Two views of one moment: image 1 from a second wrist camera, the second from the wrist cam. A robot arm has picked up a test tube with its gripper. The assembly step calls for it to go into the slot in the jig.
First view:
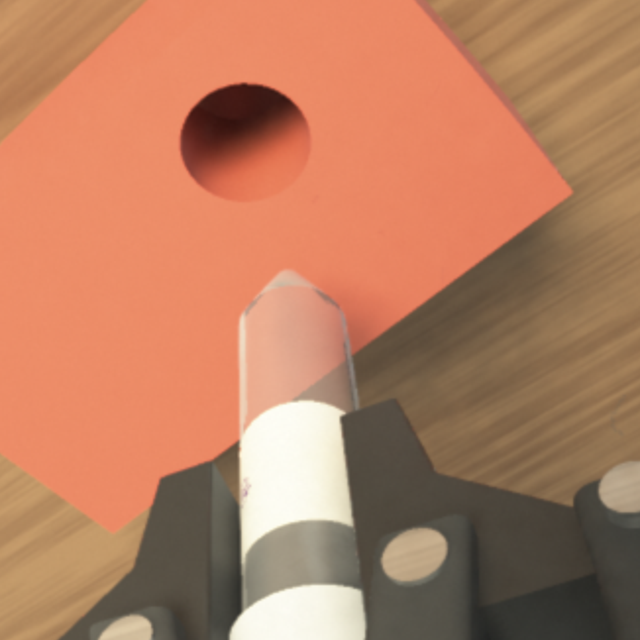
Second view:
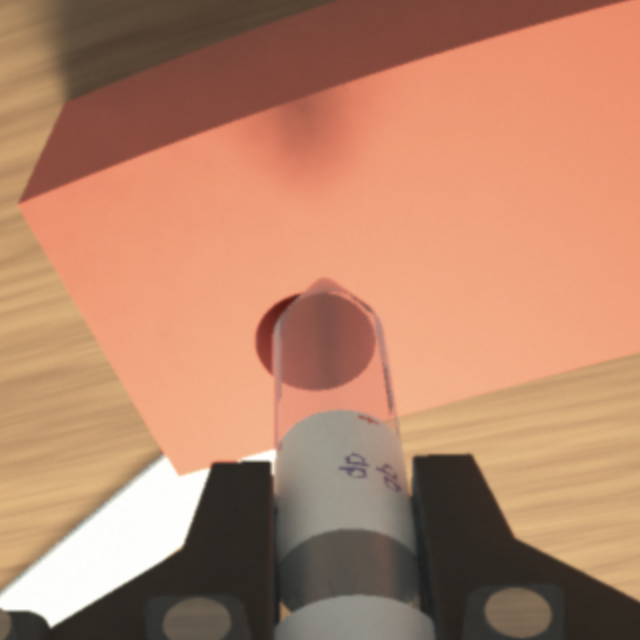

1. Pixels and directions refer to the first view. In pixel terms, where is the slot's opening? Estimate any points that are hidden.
[245, 143]
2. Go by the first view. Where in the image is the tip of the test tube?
[288, 280]
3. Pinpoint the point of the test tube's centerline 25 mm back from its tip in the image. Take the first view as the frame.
[300, 416]
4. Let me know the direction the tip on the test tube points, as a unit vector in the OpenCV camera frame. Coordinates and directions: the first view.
[0.03, -0.71, 0.71]
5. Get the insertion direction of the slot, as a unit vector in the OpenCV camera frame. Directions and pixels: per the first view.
[0.01, -0.69, 0.73]
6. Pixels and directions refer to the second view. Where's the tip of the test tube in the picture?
[324, 288]
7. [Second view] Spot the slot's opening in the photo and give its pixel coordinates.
[315, 342]
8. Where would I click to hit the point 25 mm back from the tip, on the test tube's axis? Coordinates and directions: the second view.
[336, 426]
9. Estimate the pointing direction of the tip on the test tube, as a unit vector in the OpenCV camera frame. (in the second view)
[0.03, -0.71, 0.71]
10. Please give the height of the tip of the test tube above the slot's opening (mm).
9.4 mm
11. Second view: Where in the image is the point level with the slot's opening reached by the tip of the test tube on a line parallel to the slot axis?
[323, 247]
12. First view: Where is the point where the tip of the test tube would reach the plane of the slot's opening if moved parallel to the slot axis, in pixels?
[282, 242]
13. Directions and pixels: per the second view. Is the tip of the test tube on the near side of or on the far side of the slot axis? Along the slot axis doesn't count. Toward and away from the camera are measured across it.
Near side
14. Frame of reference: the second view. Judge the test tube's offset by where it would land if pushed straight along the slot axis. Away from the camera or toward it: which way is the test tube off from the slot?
toward
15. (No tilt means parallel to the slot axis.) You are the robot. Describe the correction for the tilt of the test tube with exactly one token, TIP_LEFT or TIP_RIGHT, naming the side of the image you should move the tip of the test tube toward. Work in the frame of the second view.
TIP_RIGHT
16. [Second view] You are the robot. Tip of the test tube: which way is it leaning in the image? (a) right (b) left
b
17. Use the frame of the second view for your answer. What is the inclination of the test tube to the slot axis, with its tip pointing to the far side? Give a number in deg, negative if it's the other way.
1
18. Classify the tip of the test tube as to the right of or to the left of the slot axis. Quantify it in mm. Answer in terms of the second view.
Right, 1.2 mm
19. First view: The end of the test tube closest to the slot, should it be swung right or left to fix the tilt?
It should be swung left.
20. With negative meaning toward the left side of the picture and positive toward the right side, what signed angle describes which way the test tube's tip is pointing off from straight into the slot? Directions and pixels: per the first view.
+2°
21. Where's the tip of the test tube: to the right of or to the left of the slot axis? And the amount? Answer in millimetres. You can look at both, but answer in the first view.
Right, 2.7 mm
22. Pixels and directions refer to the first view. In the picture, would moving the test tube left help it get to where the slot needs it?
Yes
